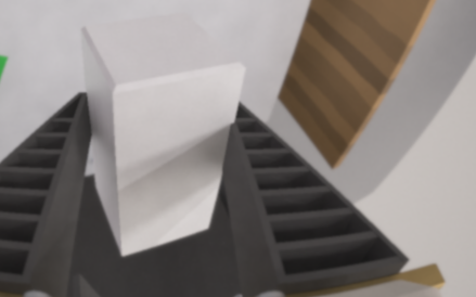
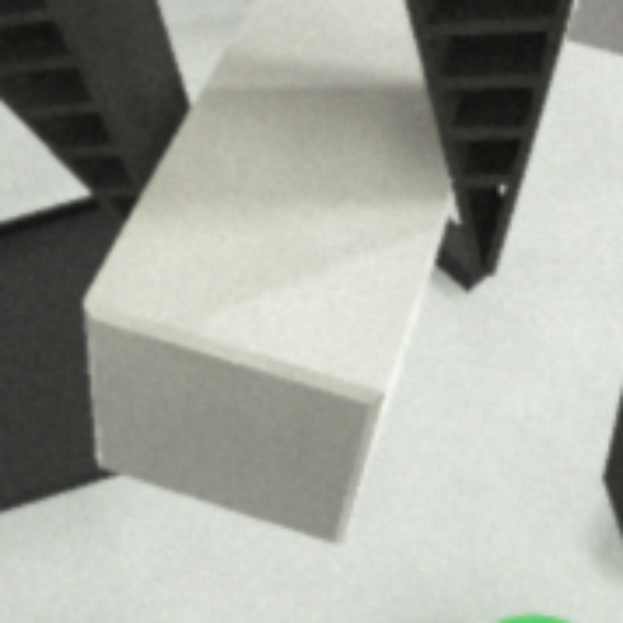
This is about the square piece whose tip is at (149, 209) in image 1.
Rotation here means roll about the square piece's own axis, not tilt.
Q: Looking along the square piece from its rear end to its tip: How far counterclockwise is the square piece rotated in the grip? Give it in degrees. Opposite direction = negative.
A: +21.5
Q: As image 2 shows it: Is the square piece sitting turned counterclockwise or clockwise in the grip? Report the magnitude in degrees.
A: clockwise, 21.5 deg
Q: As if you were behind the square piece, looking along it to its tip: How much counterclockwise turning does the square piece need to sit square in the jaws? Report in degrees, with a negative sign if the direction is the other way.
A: -21.5
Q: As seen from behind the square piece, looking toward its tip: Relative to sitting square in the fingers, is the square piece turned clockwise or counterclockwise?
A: counterclockwise
